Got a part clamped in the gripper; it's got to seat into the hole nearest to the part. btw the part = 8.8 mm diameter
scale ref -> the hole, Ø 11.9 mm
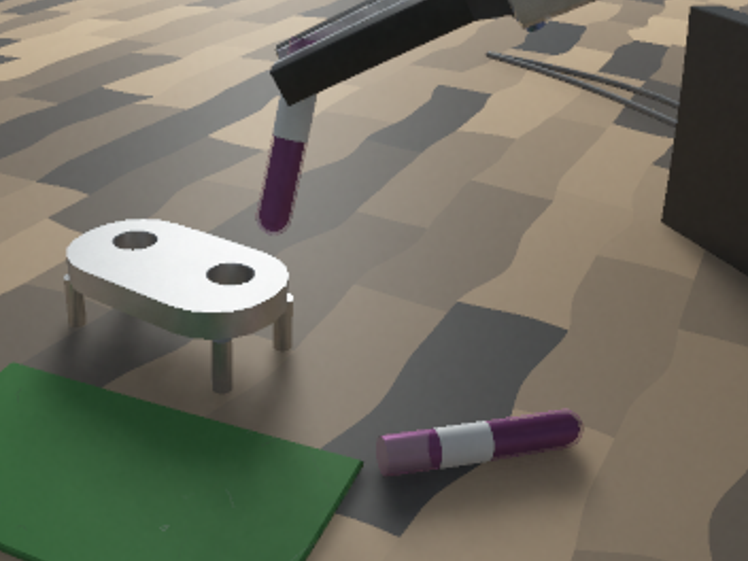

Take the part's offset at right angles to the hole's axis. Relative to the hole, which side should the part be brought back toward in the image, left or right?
Left
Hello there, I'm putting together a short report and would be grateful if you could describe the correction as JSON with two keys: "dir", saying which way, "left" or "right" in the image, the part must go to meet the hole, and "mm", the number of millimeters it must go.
{"dir": "left", "mm": 9.9}
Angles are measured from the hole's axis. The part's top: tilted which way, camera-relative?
Away from the camera.
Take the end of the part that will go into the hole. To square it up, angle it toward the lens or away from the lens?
Away from the lens
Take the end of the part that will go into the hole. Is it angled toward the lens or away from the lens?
Toward the lens
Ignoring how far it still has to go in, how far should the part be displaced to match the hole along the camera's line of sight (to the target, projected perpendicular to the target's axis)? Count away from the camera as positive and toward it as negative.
-2.9 mm
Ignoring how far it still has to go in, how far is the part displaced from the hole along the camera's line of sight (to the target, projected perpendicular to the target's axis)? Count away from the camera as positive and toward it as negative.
+2.9 mm
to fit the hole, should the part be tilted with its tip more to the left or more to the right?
right
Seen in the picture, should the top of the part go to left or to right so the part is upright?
left
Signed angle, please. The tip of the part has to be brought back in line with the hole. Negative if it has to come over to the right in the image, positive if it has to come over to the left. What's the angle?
-12°
